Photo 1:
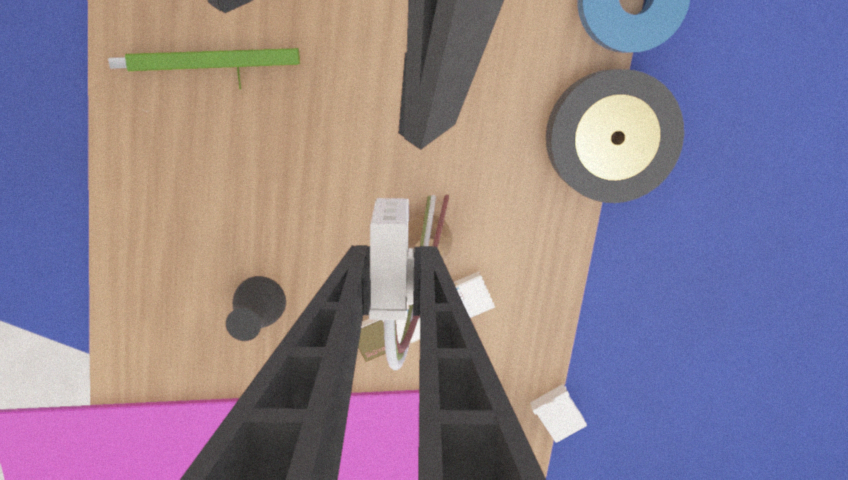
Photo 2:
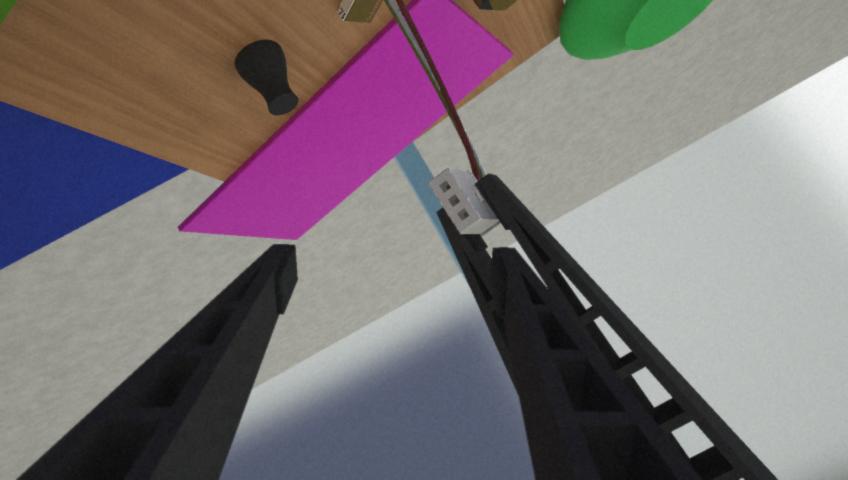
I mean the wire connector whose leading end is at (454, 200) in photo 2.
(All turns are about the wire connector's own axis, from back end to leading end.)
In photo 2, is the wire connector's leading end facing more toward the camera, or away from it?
Toward
